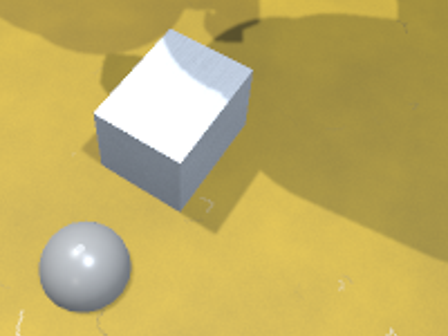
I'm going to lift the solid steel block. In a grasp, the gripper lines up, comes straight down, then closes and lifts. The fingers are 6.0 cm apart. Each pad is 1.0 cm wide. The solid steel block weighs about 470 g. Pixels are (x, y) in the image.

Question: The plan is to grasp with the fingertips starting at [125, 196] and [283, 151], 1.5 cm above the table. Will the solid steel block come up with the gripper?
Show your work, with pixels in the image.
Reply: Way in: clear.
The fingers overlap it by 1.9 cm from their tips.
They only catch its edge, so the first finger pushes it aside.
Answer: No
